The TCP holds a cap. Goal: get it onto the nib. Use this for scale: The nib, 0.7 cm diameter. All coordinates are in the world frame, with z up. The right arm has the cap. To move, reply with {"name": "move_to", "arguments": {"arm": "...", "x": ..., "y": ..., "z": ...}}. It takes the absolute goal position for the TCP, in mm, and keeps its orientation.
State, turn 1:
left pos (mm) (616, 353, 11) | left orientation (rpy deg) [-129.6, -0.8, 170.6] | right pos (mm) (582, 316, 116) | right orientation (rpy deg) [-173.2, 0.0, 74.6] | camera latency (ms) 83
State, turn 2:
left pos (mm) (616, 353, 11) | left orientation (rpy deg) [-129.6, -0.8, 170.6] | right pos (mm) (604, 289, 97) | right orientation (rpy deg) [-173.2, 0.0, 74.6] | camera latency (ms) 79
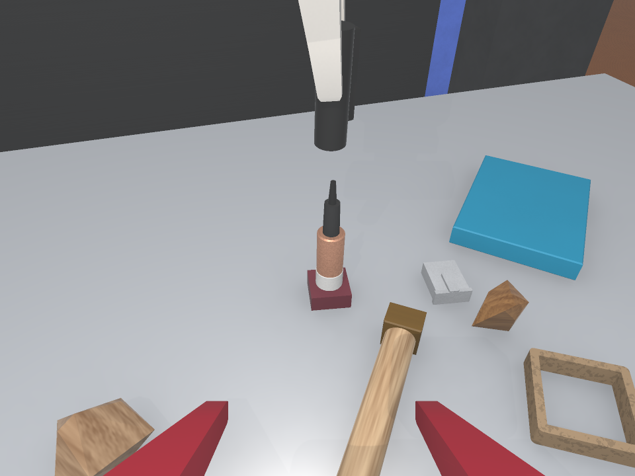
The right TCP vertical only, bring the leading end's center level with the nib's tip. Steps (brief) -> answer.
Now at (604, 289, 97)
Move by (0, 0, -16)
x: 604 + 0 = 604
y: 289 + 0 = 289
z: 97 - 16 = 81
So: {"name": "move_to", "arguments": {"arm": "right", "x": 604, "y": 289, "z": 81}}

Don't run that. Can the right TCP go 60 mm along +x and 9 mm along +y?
{"name": "move_to", "arguments": {"arm": "right", "x": 664, "y": 298, "z": 97}}
